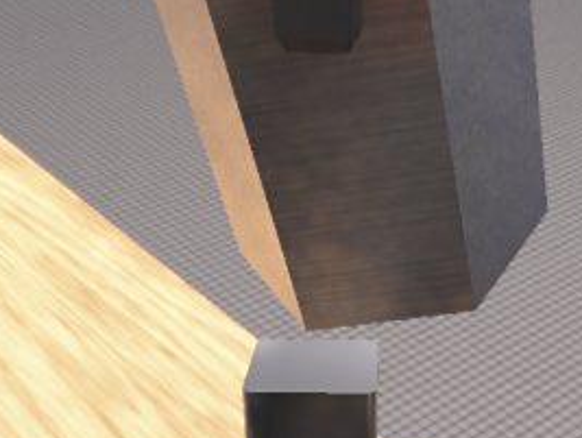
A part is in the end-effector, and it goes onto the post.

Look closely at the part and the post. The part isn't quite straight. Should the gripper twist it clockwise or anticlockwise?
anticlockwise
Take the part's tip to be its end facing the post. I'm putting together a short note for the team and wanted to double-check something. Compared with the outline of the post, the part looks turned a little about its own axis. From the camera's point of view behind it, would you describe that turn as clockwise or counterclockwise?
Clockwise
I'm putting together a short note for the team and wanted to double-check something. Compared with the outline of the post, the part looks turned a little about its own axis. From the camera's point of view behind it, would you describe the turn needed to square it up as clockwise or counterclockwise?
Counterclockwise
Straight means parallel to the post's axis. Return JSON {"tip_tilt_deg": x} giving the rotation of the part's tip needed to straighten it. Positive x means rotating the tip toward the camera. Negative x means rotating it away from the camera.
{"tip_tilt_deg": 19}
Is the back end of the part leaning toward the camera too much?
Yes
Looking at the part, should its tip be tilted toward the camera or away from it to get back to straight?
toward
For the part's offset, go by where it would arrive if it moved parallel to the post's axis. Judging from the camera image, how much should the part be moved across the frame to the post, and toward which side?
7.9 mm toward the left
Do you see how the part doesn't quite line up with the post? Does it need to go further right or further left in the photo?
It needs to go further left.
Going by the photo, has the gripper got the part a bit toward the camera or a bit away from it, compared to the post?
A bit away from the camera, 4.3 mm.
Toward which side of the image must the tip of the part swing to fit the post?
Left
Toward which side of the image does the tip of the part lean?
Right
